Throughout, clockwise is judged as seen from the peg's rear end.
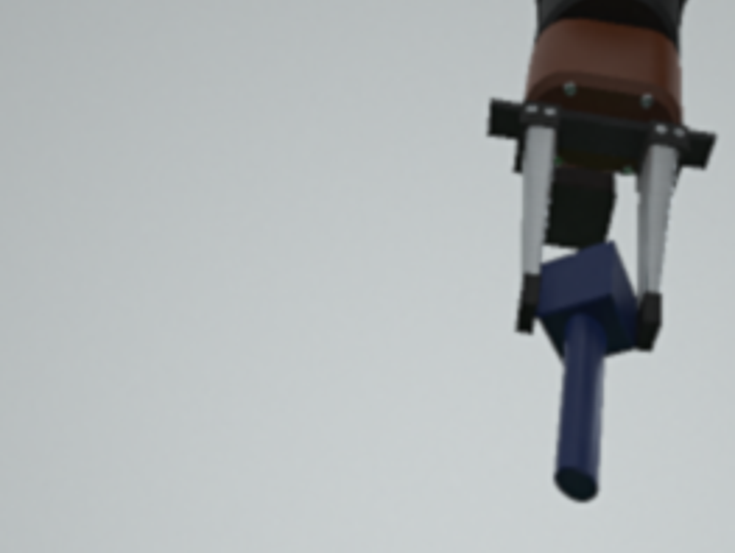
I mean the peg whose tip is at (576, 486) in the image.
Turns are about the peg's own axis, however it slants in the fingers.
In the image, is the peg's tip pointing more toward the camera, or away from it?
toward

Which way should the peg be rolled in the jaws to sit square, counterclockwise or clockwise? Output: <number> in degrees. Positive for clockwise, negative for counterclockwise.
-32
